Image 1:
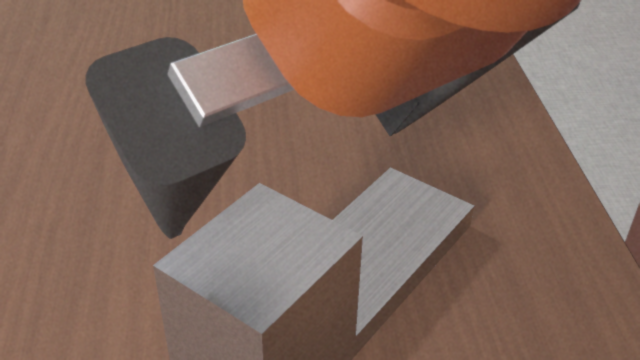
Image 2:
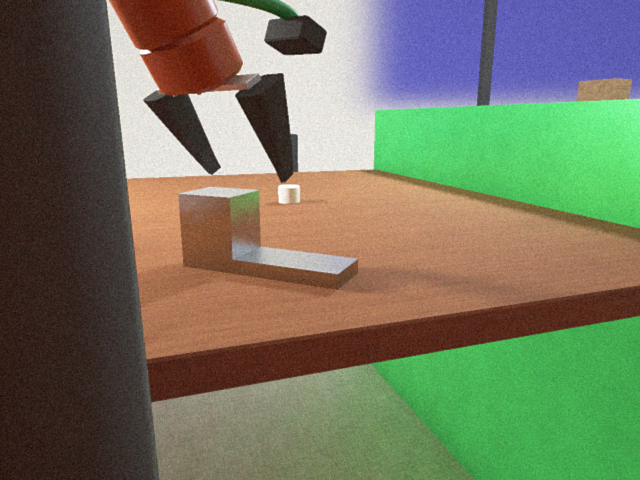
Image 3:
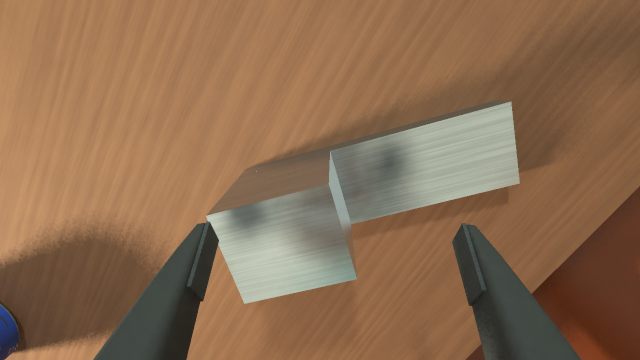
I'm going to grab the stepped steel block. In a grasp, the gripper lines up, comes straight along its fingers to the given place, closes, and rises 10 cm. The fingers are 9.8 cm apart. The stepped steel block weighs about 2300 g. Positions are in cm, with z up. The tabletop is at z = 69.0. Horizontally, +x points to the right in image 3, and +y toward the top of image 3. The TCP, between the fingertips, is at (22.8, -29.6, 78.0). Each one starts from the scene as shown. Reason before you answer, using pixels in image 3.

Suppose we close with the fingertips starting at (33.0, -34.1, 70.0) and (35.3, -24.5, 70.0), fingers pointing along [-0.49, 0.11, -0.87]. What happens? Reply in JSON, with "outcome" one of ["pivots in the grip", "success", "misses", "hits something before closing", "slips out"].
Open fingertips: (485, 237) and (552, 90)
Their height above the table: 1.0 cm
Way in: clear.
The fingers overlap it by 0.5 cm from their tips.
They meet a corner or a slope.
That's too steep for friction to hold.
Answer: {"outcome": "slips out"}

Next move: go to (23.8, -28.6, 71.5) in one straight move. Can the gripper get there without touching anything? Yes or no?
Path of the gripper's tip: (333, 231) to (349, 163)
Height above the table: 9.0 cm to 2.5 cm
After 1.5 cm, a finger hits the stepped steel block at (230, 220).
Answer: No

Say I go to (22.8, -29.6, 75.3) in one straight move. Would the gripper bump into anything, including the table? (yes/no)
Path of the gripper's tip: (333, 231) to (333, 204)
Height above the table: 9.0 cm to 6.3 cm
After 1.4 cm, a finger hits the stepped steel block at (226, 224).
Answer: yes
